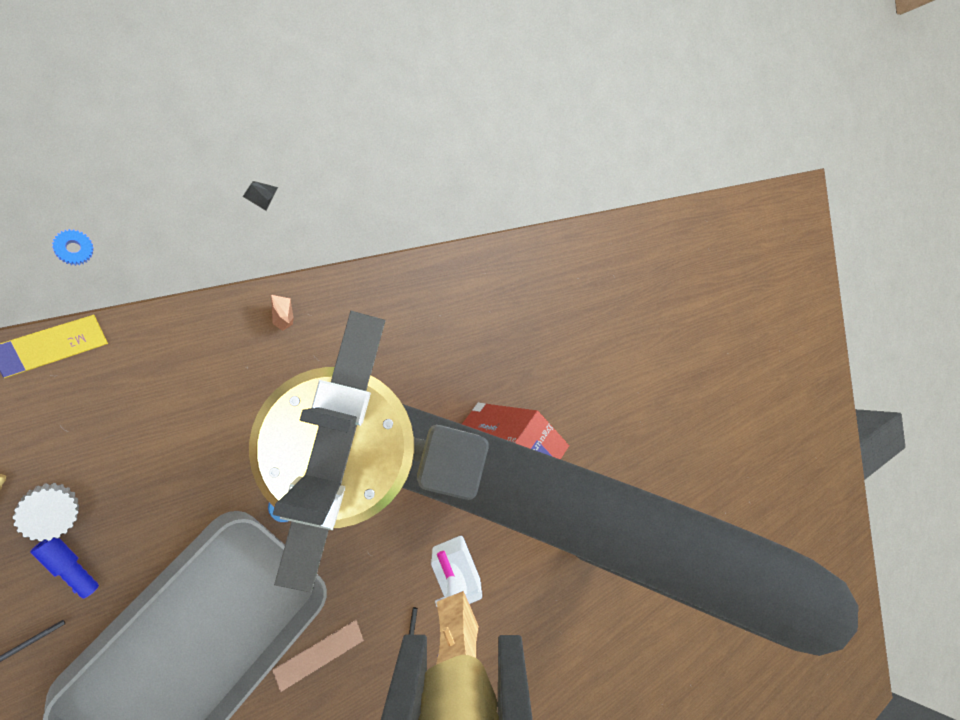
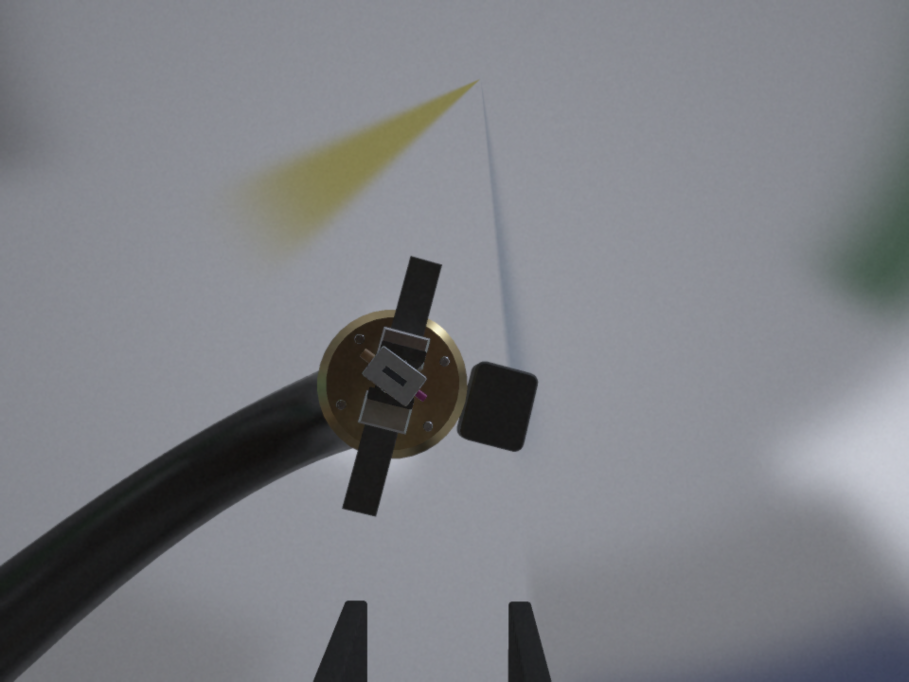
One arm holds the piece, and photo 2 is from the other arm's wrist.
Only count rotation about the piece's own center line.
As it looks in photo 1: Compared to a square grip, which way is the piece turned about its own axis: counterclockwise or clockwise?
counterclockwise
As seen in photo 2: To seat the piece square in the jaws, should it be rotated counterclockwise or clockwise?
counterclockwise
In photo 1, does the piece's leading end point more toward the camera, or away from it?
away
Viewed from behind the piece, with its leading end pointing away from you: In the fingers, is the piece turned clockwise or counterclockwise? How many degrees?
22° counterclockwise
